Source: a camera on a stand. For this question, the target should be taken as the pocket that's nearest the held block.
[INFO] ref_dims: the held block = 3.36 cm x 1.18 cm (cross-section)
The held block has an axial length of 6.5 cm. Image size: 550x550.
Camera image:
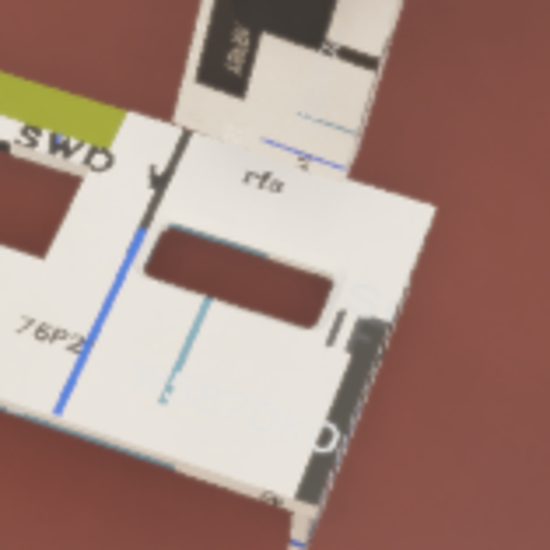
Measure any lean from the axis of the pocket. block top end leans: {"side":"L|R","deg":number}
{"side":"R","deg":7}
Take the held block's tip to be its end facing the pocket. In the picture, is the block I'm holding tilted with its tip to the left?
Yes
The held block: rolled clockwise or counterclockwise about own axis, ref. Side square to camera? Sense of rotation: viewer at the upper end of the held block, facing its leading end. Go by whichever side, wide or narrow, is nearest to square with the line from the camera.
Clockwise
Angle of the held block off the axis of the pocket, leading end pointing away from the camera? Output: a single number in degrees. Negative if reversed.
-7
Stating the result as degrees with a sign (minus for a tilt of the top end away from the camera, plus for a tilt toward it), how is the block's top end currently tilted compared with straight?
-7°
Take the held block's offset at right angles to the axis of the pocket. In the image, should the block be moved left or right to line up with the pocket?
Left
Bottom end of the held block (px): (265, 135)
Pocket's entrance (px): (239, 268)
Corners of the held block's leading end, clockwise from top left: (193, 87), (356, 146), (340, 183), (175, 123)
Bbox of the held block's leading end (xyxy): [175, 87, 356, 183]
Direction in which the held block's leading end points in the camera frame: [-0.11, 0.72, 0.69]
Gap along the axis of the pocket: 44 mm
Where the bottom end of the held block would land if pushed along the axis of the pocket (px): (252, 273)
